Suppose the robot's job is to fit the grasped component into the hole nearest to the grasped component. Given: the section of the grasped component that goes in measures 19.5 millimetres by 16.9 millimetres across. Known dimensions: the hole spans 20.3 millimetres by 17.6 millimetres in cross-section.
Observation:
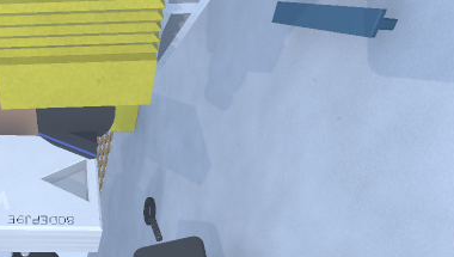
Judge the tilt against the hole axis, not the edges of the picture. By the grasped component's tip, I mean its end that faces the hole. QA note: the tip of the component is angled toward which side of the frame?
Right
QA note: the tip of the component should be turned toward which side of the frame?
Left
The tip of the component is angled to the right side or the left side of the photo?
It is angled to the right side.
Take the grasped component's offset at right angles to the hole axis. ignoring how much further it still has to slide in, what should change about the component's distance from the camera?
make it farther
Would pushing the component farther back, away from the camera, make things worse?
No
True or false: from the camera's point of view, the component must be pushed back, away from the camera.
True
